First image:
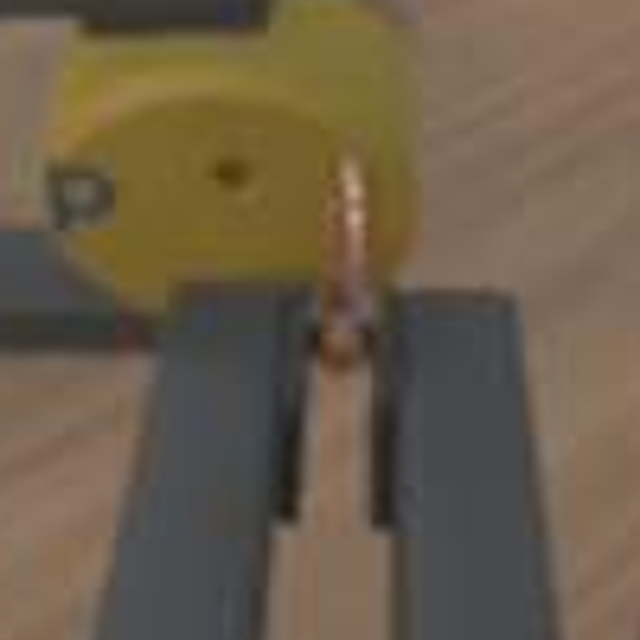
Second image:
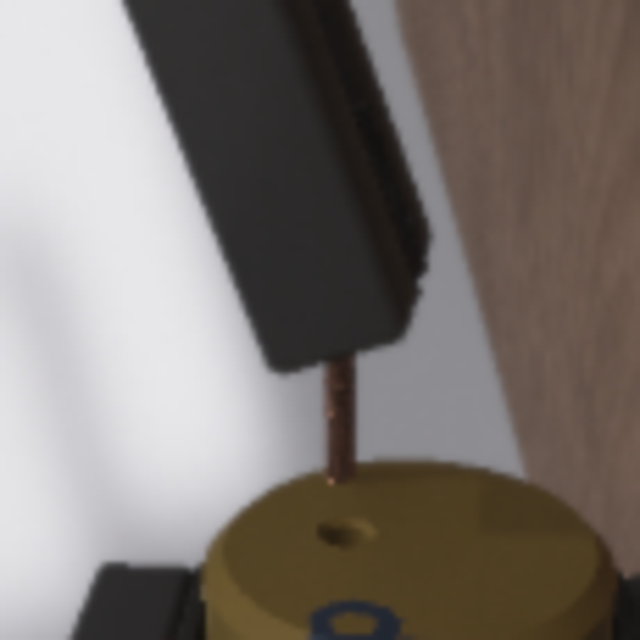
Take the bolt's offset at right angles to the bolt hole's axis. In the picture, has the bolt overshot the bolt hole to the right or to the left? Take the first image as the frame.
It has overshot to the right.

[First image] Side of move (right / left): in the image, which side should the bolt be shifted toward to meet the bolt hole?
Left

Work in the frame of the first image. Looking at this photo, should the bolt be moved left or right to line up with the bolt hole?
It should be moved left.

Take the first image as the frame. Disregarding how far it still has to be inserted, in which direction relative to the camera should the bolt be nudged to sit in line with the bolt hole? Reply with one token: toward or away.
away

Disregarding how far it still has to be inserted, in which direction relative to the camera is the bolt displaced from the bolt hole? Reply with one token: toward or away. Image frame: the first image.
toward
